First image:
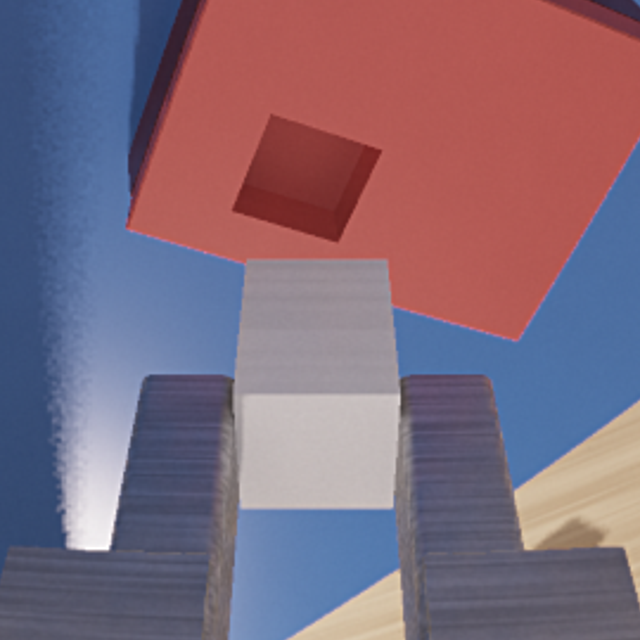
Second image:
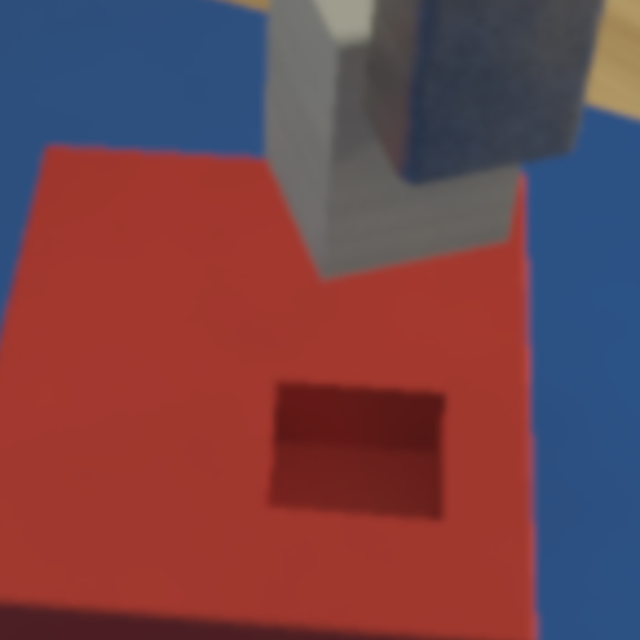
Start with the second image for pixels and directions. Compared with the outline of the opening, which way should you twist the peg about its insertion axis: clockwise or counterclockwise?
Twist it clockwise.
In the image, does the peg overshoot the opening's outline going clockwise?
No.
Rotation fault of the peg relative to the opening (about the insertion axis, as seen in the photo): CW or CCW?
CCW
